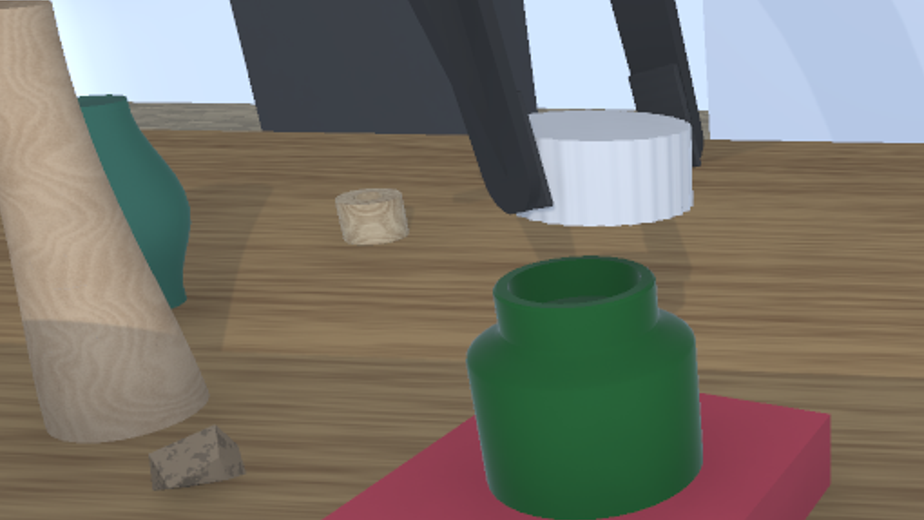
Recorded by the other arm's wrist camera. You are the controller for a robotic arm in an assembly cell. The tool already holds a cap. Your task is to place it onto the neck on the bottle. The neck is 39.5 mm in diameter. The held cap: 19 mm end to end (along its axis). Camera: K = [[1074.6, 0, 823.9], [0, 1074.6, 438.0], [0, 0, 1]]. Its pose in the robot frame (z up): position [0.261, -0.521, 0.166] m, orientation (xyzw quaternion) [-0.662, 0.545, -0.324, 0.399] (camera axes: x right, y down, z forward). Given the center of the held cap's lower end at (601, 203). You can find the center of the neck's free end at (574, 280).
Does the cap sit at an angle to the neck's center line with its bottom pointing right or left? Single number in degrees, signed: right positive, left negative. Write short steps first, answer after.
Bottom at (601, 203)
10 mm back along its center line: (599, 163)
If it were straight, that would be at (597, 163)
The difference has a component of 2.0 px right
At about 4.11 px/mm, that's 2.0 / 4.11 = 0.5 mm
Its upper end leans asin(0.5 / 10) = 3° that way, so its bottom points left
Answer: -3
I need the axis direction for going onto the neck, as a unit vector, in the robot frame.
[0.00, 0.00, -1.00]
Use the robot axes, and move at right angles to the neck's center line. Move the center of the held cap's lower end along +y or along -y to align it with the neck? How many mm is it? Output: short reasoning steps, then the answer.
Move right ≈ -8.5 mm, along [0.41, -0.91, 0.00]
Move farther from the camera ≈ -12.0 mm, along [0.91, 0.41, 0.00]
y: -8.5 × -0.91 + -12.0 × 0.41 = 2.8 mm
Answer: 2.8 mm +y
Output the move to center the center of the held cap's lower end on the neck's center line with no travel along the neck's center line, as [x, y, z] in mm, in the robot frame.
[-14.5, 2.8, 0.0]
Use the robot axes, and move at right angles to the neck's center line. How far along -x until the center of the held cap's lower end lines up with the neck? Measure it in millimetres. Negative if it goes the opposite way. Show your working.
Move right ≈ -8.5 mm, along [0.41, -0.91, 0.00]
Move farther from the camera ≈ -12.0 mm, along [0.91, 0.41, 0.00]
x: -8.5 × 0.41 + -12.0 × 0.91 = -14.4 mm
Answer: +14.4
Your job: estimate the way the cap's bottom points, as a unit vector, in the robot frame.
[-0.06, 0.03, -1.00]
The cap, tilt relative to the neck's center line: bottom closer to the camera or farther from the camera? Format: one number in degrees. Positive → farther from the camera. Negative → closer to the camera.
-2
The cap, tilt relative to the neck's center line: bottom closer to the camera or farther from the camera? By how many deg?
2° closer
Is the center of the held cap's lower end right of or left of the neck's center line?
right
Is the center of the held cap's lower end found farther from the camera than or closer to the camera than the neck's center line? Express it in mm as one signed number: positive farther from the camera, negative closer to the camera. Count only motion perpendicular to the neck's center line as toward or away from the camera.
+12.0
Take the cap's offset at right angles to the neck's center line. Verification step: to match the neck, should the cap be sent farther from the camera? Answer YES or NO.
NO
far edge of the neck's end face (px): (573, 256)
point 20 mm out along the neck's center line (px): (565, 200)
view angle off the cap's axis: 77°
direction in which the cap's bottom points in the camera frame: [-0.03, 0.90, 0.43]
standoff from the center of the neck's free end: 15.3 mm
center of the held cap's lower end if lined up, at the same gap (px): (567, 219)
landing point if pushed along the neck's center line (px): (607, 262)
